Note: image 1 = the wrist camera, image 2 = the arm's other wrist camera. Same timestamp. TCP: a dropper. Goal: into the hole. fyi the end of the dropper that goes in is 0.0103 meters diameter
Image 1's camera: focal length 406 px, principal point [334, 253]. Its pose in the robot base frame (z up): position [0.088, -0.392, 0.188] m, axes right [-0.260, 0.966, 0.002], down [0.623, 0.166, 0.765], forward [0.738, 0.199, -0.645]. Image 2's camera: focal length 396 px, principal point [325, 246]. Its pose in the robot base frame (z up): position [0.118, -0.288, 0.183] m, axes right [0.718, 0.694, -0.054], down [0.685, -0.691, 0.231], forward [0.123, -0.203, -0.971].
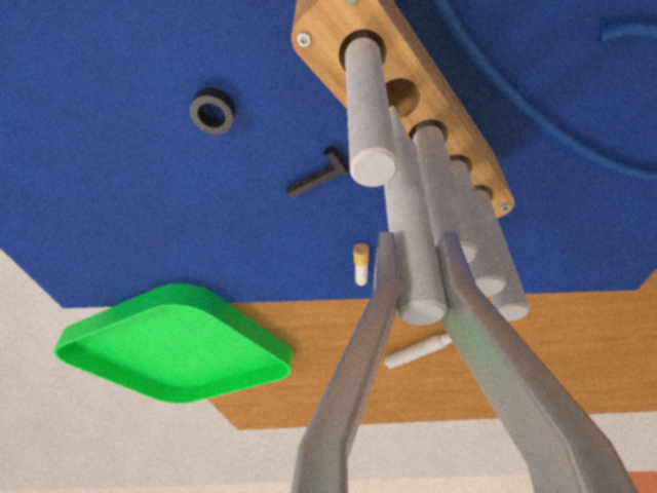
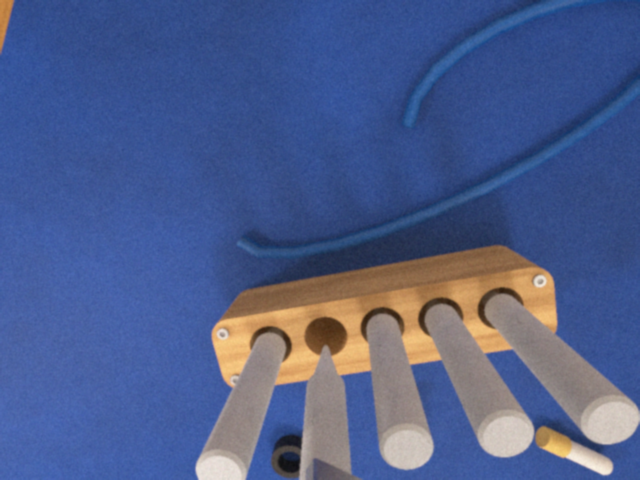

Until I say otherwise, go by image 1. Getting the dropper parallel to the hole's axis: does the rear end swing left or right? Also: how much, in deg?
Right, 1°
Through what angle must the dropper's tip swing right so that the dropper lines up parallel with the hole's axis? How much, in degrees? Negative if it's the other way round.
-1
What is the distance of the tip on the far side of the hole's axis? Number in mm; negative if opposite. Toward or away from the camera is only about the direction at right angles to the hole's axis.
+0.8
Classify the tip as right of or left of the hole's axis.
Left
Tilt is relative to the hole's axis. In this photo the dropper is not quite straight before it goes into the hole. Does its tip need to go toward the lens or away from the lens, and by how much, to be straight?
Away from the lens, 3°
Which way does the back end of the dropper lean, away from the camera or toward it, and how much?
Away from the camera, 3 degrees.
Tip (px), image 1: [392, 108]
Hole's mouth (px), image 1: [397, 99]
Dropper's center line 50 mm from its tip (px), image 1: [405, 199]
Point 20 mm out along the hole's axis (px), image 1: [403, 128]
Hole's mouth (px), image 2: [325, 336]
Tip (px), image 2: [325, 347]
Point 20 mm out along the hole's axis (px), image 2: [322, 362]
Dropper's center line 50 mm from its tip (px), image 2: [325, 440]
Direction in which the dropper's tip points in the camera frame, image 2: [0.00, -0.26, 0.97]
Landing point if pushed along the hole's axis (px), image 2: [326, 343]
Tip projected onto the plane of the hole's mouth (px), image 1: [391, 103]
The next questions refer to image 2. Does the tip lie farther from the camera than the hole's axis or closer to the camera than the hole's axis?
Farther
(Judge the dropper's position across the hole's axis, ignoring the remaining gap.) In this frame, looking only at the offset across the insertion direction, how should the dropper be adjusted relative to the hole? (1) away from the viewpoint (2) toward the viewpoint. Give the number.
2
